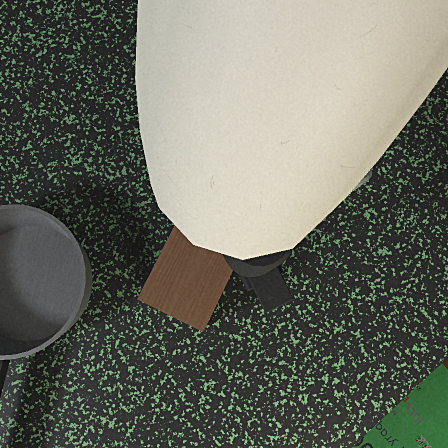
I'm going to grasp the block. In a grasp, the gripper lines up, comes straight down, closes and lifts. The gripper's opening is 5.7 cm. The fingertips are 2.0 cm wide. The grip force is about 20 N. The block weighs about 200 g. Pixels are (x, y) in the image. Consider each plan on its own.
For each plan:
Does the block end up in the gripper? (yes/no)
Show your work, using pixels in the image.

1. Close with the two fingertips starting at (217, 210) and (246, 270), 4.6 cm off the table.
Way in: clear.
The fingers overlap it by 2.5 cm from their tips.
They meet a corner or a slope.
That's too steep for friction to hold.
Answer: no

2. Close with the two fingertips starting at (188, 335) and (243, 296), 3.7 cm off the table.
Way in: clear.
The fingers overlap it by 3.5 cm from their tips.
They meet a corner or a slope.
That's too steep for friction to hold.
Answer: no
